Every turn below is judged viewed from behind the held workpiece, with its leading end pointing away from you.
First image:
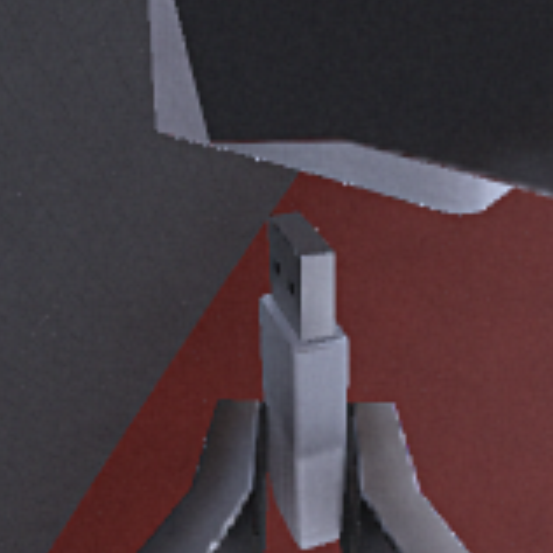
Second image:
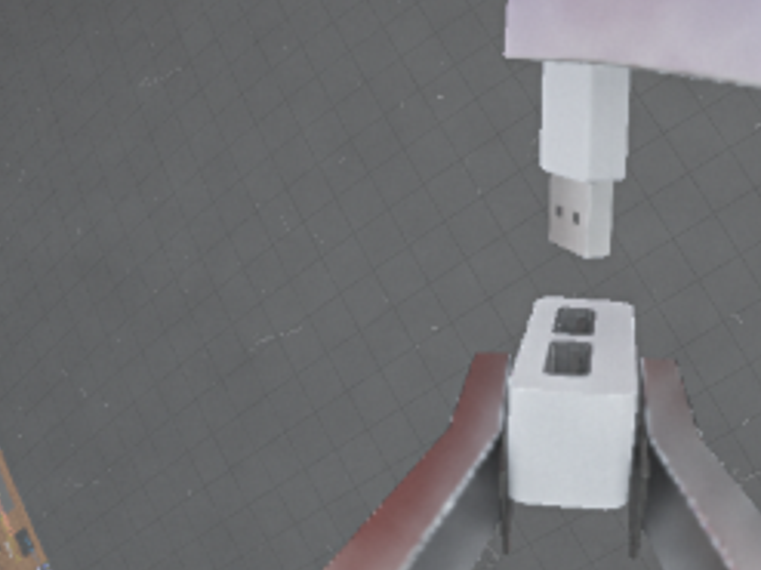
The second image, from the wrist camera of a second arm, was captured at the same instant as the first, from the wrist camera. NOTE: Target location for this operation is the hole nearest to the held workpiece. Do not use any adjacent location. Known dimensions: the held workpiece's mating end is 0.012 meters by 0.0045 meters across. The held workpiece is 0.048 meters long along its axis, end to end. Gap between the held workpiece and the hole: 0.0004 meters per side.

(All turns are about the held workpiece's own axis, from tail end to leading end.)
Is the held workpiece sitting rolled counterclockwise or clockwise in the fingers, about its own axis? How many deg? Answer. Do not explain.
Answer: 20.5° clockwise
